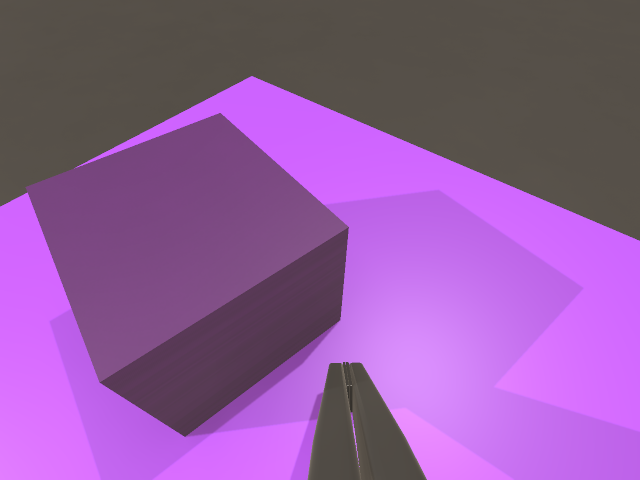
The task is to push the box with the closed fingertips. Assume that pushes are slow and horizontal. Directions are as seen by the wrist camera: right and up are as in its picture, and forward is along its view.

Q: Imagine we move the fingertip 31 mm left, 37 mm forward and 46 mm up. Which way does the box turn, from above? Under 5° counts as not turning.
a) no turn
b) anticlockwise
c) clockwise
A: b

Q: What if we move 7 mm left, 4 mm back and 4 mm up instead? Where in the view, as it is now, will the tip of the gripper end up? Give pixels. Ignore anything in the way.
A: (329, 368)

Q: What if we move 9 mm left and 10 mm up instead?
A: (324, 349)

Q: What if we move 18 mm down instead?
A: (345, 418)

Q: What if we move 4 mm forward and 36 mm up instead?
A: (344, 283)

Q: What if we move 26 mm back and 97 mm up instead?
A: (351, 113)
